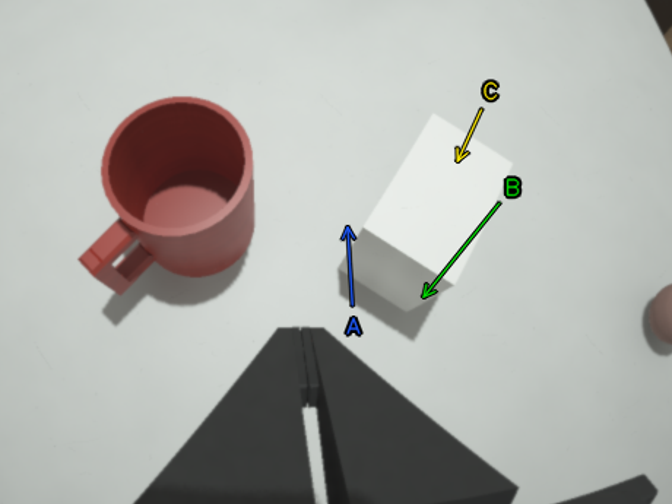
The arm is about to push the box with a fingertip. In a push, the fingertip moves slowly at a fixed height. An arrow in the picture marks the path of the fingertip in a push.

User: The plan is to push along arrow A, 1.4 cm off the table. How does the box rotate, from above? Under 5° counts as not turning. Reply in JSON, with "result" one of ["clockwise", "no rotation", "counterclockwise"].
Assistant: {"result": "clockwise"}
